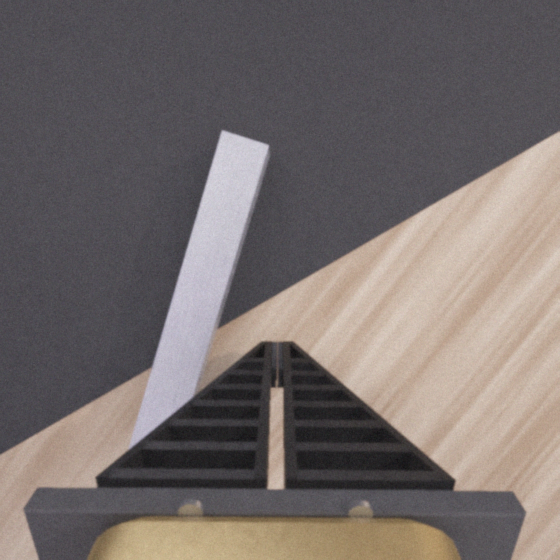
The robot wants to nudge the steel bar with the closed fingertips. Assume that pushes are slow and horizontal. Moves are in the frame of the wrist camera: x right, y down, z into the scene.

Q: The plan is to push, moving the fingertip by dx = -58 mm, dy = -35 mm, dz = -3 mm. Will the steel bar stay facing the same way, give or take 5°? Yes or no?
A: No

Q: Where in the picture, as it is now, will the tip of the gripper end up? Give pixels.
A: (130, 263)

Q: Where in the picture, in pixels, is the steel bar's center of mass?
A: (192, 327)

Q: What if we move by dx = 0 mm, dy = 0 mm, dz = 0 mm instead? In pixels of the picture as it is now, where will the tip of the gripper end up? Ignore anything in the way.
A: (277, 349)
